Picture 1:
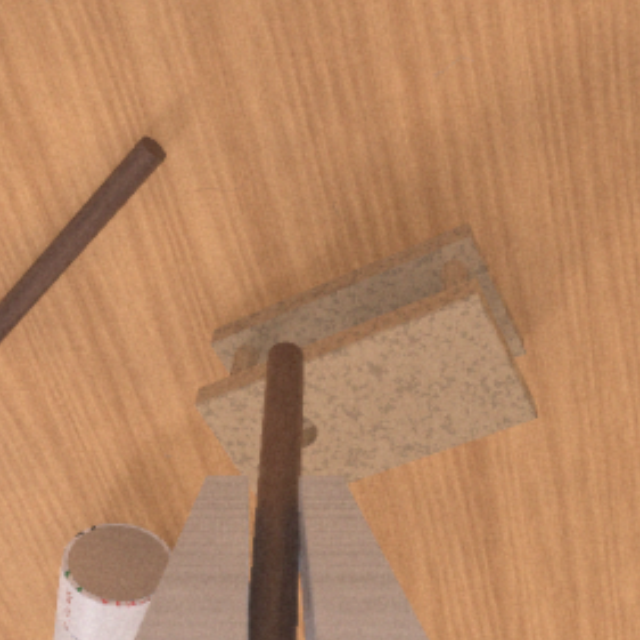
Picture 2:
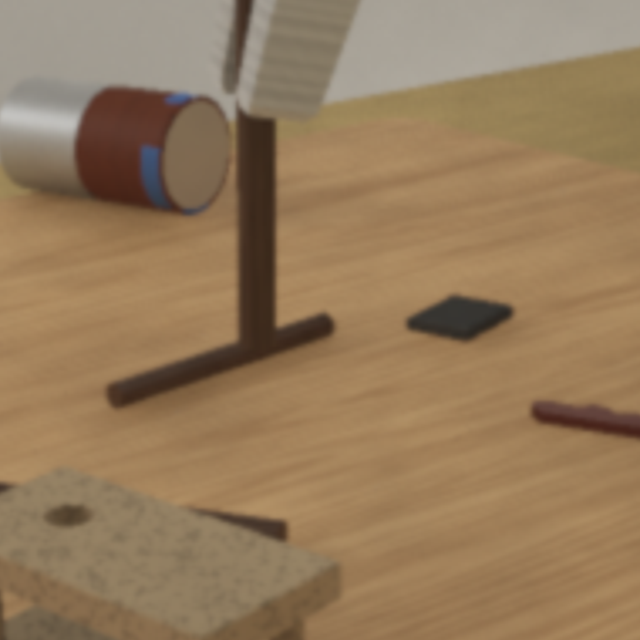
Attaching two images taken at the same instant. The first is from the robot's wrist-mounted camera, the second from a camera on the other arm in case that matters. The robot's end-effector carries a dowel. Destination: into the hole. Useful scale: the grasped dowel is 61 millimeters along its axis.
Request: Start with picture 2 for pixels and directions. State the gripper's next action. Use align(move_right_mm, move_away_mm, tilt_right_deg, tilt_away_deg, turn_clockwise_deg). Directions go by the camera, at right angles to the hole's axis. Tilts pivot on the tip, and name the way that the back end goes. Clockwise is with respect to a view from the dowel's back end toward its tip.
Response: align(-29.2, -9.4, -1, 3, 0)
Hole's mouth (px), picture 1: (296, 431)
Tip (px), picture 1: (285, 357)
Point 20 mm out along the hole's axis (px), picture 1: (288, 502)
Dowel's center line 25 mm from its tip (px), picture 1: (280, 459)
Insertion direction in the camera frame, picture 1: [0.11, -0.56, 0.82]
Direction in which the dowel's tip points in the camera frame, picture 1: [0.05, -0.56, 0.83]
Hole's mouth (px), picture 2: (69, 515)
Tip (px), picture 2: (257, 343)
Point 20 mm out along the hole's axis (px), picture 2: (59, 389)
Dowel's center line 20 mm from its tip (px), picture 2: (256, 213)
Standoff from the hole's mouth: 22.1 mm
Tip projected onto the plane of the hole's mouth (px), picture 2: (261, 480)
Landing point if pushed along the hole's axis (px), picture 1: (296, 287)
